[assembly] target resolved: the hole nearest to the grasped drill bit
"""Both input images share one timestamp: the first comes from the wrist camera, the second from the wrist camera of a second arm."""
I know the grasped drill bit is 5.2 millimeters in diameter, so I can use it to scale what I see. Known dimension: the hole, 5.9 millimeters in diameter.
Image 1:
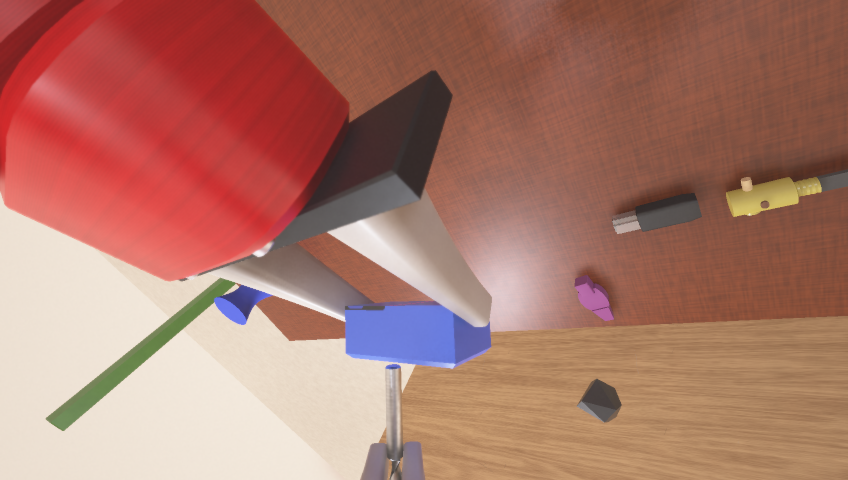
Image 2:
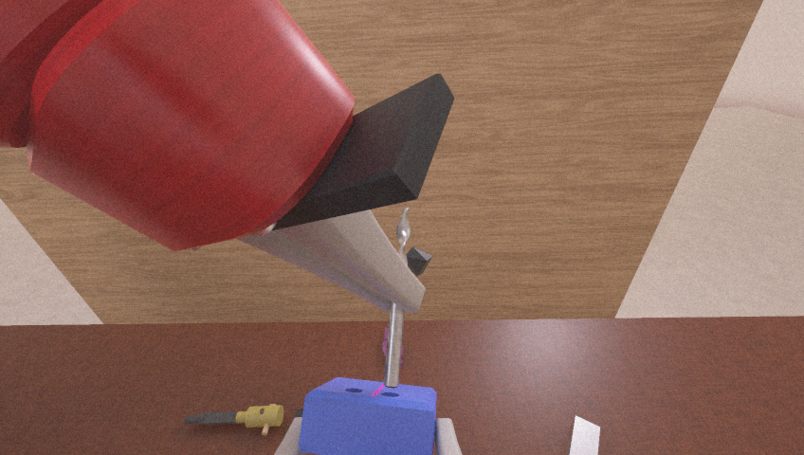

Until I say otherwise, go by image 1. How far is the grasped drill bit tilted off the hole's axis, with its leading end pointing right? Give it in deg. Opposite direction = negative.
0
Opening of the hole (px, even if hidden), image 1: (392, 358)
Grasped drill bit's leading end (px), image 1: (393, 365)
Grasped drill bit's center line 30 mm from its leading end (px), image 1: (395, 466)
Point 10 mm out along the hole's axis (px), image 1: (393, 390)
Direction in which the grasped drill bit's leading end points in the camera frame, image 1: [-0.04, -0.99, 0.13]
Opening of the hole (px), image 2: (390, 394)
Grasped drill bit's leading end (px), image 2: (391, 386)
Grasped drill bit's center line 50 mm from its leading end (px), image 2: (402, 237)
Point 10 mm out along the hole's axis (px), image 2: (392, 361)
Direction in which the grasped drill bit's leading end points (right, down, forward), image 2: [-0.08, 0.96, -0.27]
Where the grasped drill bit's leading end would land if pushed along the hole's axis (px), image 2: (390, 394)
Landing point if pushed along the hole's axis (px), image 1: (392, 357)
